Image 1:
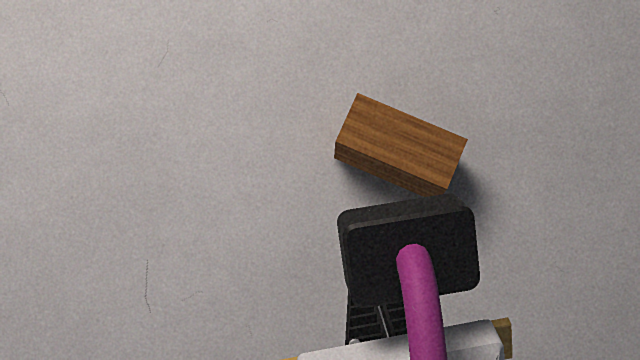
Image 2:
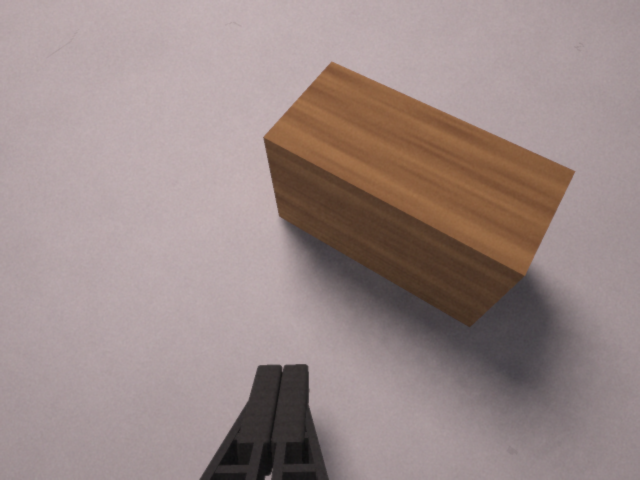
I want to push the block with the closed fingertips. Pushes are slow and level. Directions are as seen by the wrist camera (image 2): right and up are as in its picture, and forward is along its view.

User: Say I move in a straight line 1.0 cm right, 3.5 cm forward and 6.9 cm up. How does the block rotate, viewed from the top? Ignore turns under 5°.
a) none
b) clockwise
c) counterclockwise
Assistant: b

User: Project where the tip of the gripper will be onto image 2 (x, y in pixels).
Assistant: (324, 124)

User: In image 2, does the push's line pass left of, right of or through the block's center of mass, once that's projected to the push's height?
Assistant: Left of it
